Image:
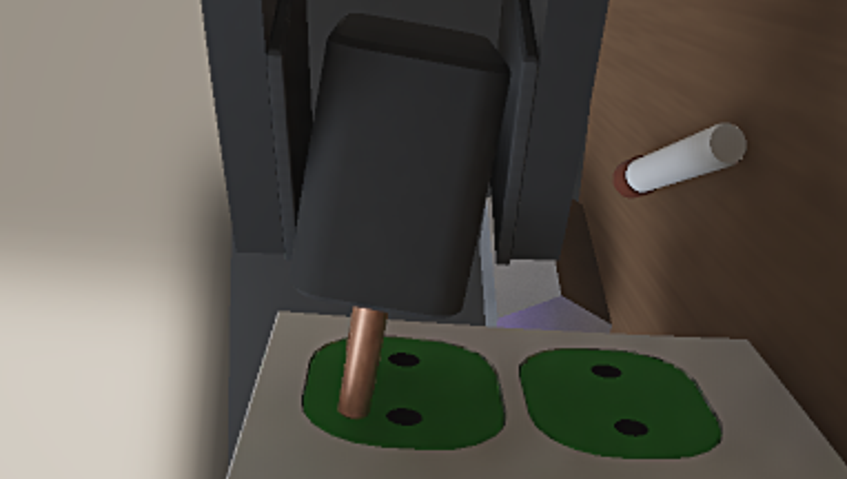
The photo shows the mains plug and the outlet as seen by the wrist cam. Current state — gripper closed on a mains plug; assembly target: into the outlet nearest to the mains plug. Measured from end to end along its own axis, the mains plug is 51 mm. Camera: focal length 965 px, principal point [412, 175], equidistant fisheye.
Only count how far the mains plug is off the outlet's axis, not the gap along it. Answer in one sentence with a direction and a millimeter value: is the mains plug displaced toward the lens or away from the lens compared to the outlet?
It is displaced 4 mm toward the lens.
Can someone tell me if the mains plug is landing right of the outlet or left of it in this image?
It's landing left of it.
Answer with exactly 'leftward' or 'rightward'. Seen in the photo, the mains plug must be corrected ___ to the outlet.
rightward
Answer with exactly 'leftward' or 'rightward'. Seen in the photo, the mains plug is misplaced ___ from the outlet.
leftward
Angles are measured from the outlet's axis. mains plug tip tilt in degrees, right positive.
-6
